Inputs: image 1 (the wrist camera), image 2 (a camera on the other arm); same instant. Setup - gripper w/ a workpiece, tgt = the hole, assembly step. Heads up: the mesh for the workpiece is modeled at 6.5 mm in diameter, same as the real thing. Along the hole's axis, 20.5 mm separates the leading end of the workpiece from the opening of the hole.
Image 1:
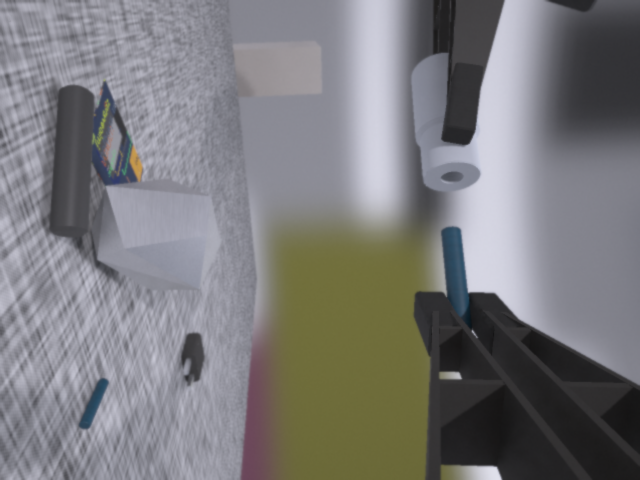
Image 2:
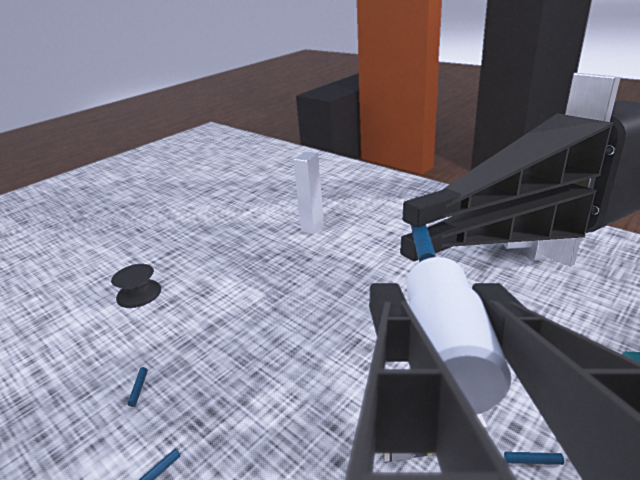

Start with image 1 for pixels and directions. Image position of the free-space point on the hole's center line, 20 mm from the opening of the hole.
[457, 228]

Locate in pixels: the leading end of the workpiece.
[450, 230]

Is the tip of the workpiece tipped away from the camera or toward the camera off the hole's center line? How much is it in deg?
0.0°

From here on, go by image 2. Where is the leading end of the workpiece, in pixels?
[427, 259]

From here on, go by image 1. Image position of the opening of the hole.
[451, 177]

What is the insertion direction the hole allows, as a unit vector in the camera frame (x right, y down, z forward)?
[0.03, -0.90, 0.43]

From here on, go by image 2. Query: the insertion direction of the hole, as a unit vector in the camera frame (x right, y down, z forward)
[-0.08, 0.43, -0.90]

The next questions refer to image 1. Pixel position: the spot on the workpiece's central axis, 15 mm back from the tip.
[455, 272]

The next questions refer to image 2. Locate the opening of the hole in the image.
[435, 282]

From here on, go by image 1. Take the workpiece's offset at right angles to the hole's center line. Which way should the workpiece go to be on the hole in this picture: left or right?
right

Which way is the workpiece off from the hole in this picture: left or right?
left

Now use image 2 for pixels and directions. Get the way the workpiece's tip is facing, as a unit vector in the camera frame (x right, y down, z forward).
[-0.08, 0.43, -0.90]

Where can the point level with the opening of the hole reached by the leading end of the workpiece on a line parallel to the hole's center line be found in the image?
[435, 288]

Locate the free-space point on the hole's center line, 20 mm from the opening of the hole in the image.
[428, 255]

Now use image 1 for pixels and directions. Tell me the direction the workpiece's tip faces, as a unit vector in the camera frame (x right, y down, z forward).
[0.03, -0.90, 0.43]

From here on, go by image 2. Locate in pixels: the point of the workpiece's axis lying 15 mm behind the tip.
[422, 242]

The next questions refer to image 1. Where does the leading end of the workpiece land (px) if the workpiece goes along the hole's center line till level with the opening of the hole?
[445, 177]
